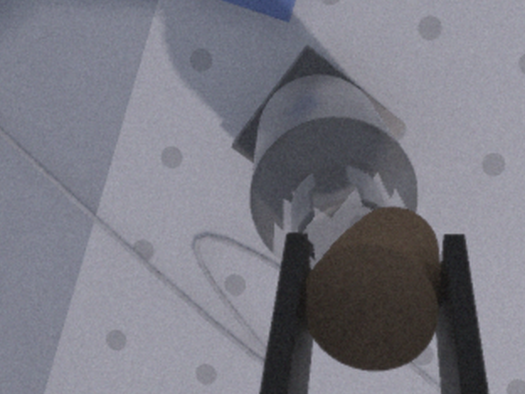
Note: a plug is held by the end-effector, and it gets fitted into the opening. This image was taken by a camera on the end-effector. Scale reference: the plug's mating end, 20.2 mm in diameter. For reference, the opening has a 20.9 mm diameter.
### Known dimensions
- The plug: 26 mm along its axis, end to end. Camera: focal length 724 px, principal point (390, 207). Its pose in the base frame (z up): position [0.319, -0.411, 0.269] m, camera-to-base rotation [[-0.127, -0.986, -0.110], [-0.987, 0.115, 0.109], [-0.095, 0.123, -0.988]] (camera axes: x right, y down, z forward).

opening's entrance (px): (347, 249)
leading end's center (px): (393, 249)
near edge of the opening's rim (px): (333, 206)
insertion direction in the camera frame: [-0.14, -0.31, 0.94]
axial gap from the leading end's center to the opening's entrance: 22.3 mm
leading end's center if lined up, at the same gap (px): (358, 292)
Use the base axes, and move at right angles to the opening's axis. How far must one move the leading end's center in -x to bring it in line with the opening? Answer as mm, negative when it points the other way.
7.4
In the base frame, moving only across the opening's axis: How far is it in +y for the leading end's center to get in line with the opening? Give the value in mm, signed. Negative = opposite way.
7.8
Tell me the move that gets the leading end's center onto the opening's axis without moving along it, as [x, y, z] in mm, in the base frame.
[-7.4, 7.8, 0.0]
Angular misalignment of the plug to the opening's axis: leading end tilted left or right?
right
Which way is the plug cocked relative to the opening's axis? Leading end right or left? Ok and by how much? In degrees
right, 16 deg
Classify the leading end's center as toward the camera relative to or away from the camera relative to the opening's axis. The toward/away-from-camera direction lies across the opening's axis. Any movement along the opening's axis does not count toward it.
toward
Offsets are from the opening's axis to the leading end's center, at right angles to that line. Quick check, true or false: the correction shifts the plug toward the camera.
False
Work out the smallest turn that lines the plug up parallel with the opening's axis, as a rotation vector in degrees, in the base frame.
[17, -3, 3]
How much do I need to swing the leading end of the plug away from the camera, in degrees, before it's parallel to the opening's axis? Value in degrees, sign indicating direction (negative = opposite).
-5
